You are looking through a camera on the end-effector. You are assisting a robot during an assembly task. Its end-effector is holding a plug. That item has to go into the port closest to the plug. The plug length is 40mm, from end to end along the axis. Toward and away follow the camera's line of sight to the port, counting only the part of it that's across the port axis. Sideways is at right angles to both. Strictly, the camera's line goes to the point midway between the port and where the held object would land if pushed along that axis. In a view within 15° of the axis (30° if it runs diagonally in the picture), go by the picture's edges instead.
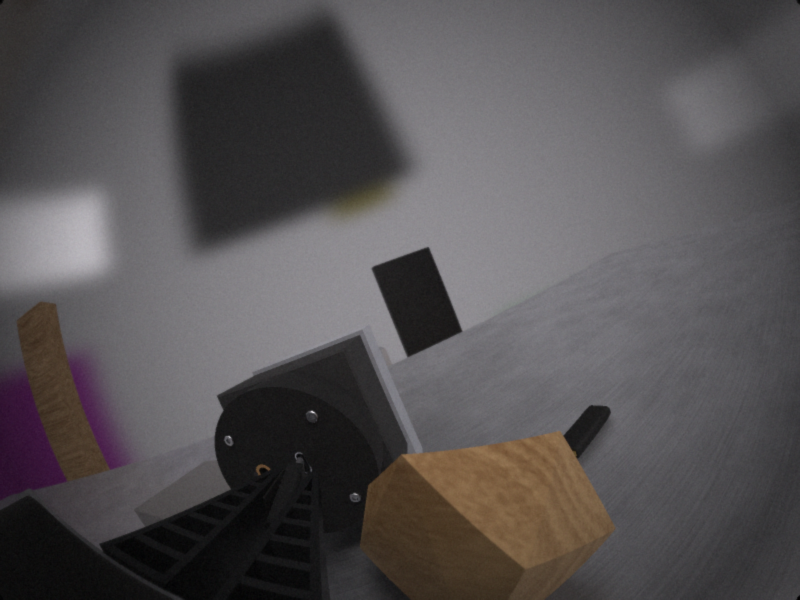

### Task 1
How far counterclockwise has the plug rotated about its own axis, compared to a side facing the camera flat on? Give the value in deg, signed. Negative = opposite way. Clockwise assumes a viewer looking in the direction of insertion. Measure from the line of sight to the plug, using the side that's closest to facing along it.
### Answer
+20

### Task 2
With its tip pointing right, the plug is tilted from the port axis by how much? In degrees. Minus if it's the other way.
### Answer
-8

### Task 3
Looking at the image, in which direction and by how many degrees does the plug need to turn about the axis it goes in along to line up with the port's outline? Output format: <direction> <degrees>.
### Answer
counterclockwise 22

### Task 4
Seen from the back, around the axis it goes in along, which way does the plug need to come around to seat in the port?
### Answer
Counterclockwise

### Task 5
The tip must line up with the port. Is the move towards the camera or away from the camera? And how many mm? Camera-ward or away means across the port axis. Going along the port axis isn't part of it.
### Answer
0.2 mm towards
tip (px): [301, 465]
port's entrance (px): [303, 463]
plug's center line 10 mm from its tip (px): [296, 480]
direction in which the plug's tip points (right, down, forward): [-0.11, -0.05, 0.99]
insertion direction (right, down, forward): [0.02, -0.01, 1.00]
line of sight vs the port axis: 36°
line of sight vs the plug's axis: 36°
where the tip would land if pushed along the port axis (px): [302, 463]
